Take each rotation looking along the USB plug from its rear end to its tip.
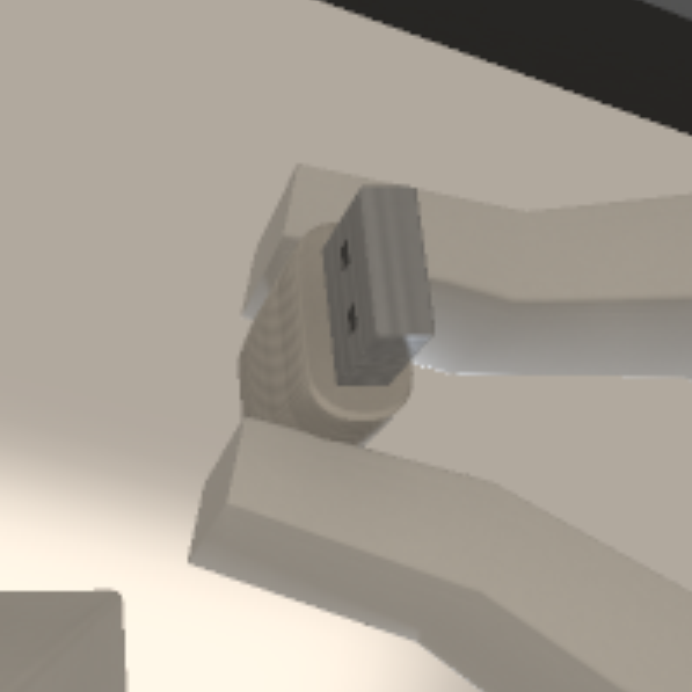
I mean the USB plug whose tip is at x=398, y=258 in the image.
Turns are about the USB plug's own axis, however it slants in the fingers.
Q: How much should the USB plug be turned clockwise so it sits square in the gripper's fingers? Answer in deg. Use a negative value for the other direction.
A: -17

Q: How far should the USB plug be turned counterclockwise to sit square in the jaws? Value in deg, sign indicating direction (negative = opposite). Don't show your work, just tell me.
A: 17
